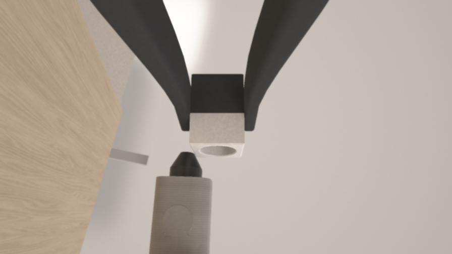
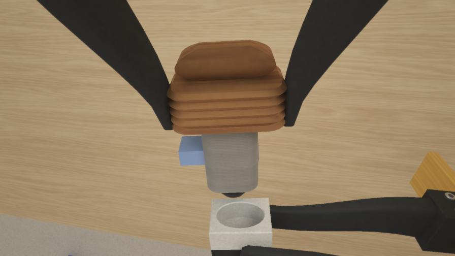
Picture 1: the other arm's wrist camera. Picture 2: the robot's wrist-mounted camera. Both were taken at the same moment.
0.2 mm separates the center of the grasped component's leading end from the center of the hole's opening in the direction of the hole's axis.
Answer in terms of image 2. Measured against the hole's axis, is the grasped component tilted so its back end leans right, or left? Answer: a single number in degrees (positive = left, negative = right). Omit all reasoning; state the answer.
-0.2

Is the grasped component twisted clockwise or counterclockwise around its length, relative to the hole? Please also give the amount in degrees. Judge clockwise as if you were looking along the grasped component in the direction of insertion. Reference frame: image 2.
1.2° counterclockwise

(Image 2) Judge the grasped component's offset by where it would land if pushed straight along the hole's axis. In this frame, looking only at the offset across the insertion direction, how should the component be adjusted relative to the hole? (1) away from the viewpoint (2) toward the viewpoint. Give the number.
2

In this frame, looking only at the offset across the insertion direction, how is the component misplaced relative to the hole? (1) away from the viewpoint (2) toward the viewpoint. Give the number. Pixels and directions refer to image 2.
1

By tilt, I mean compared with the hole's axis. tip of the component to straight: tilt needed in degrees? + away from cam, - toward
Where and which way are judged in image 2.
+1.9°

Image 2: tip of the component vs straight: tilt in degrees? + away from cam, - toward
-1.9°
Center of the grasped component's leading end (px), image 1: [187, 153]
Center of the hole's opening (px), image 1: [217, 151]
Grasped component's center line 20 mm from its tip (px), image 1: [183, 212]
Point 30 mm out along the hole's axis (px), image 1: [217, 244]
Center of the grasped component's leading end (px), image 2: [233, 193]
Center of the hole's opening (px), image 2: [240, 214]
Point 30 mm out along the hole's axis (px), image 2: [237, 153]
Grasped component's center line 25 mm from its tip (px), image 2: [230, 144]
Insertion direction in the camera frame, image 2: [0.06, 0.83, 0.56]
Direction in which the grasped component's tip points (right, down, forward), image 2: [0.06, 0.85, 0.53]
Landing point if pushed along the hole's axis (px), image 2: [233, 193]
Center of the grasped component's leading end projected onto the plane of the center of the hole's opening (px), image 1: [187, 153]

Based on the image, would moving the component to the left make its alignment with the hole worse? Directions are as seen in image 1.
Yes

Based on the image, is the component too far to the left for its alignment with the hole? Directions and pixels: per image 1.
Yes
